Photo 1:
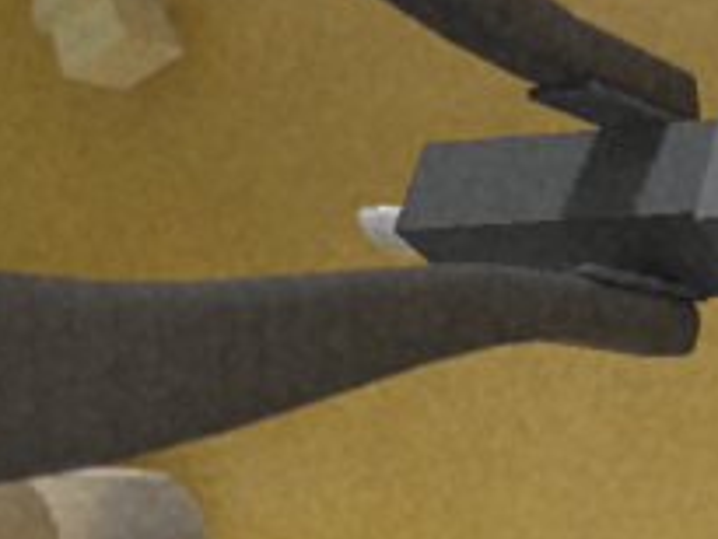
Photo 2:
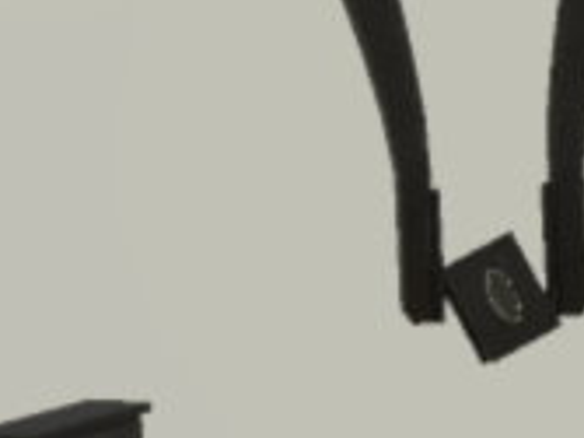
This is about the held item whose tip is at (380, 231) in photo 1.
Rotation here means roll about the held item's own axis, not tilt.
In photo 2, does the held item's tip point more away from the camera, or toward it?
Toward
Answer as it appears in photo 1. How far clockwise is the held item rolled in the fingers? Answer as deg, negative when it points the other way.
25.4
